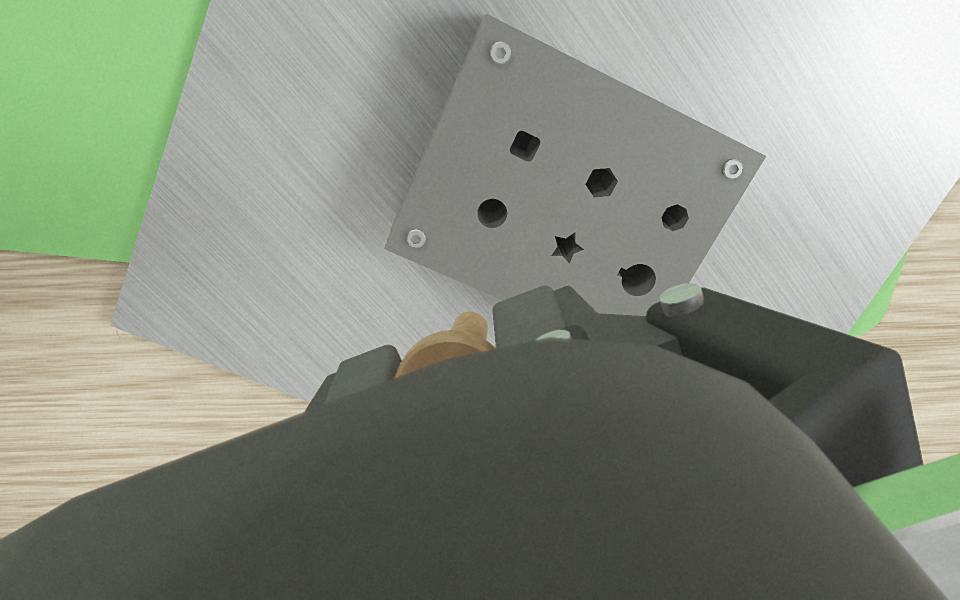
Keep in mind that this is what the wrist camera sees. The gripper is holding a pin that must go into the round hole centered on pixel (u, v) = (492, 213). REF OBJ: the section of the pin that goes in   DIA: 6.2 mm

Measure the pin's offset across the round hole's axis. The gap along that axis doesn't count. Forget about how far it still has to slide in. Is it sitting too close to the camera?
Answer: No
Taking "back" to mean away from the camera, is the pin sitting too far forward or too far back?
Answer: too far back
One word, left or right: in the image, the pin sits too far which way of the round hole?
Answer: left
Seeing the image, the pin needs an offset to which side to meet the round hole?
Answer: The right
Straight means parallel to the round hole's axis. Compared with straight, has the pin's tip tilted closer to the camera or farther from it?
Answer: Farther from the camera.
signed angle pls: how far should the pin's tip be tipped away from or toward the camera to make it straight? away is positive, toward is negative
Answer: -7.7°
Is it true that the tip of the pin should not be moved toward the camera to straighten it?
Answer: No
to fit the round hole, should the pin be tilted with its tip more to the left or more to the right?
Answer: left
